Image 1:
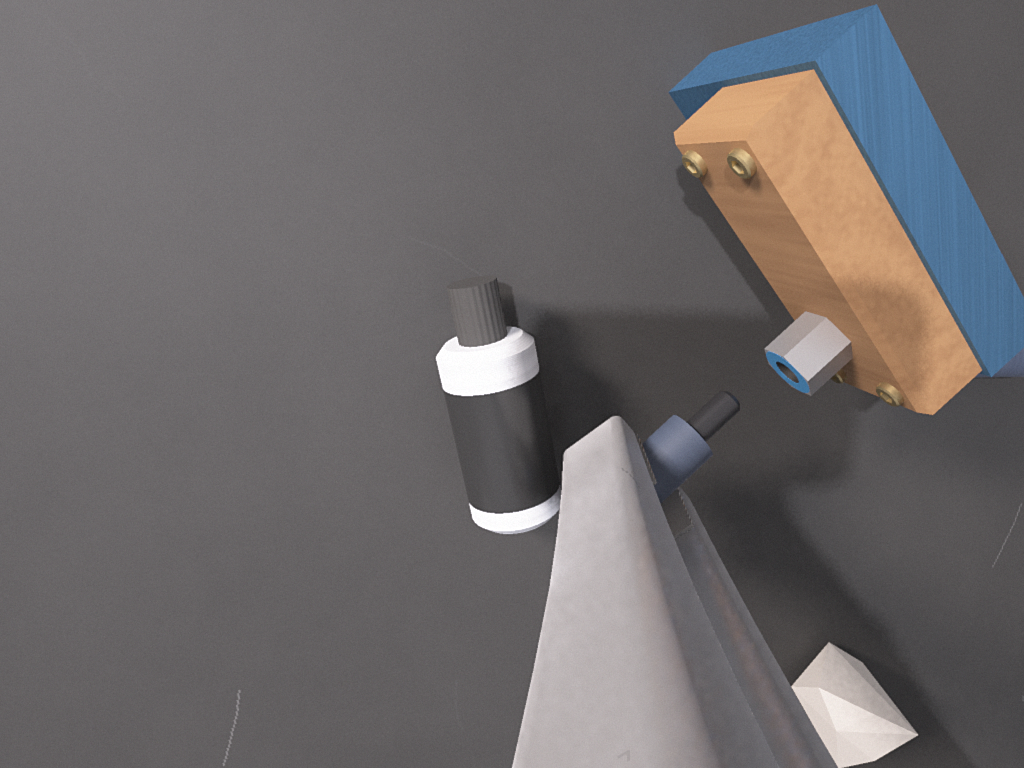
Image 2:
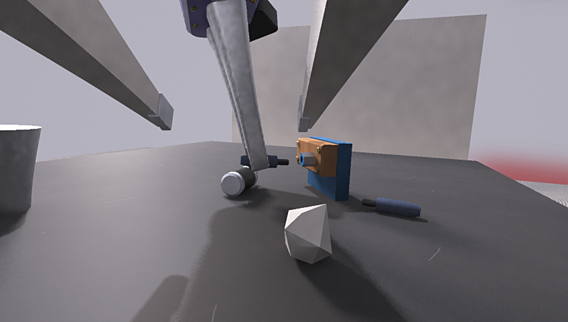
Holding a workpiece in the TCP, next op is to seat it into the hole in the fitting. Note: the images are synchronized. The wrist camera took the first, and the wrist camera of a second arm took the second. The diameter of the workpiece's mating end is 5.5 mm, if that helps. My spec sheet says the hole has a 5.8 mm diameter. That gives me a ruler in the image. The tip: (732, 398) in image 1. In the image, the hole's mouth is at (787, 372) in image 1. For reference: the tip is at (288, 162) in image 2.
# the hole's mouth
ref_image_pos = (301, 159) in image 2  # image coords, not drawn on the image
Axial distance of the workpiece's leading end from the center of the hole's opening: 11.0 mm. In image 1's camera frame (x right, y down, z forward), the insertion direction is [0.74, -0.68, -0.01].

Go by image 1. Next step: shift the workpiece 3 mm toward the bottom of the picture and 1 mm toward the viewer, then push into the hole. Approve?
Not yet. Swing the workpiece's tail end 3° away from the viewer, pivoting on its tip. Then make that move, and push it straight in.
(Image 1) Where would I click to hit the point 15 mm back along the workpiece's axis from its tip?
(677, 448)
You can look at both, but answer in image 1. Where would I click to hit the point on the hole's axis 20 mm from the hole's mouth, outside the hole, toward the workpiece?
(712, 440)
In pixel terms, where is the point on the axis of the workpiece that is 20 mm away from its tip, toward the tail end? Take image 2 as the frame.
(266, 161)
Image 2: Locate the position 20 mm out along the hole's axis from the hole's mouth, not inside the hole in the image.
(279, 159)
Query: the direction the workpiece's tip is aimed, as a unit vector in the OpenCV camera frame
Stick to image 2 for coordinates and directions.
[0.97, 0.05, 0.25]
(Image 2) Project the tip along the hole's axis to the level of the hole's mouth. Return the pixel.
(300, 162)
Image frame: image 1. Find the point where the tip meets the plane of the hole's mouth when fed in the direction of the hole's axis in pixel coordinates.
(773, 360)
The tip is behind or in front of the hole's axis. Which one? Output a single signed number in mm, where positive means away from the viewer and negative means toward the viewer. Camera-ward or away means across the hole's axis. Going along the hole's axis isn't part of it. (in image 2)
3
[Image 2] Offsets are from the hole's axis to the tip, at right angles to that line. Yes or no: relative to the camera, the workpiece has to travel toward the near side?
Yes
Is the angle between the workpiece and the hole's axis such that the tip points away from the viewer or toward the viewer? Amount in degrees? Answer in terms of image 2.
1° toward
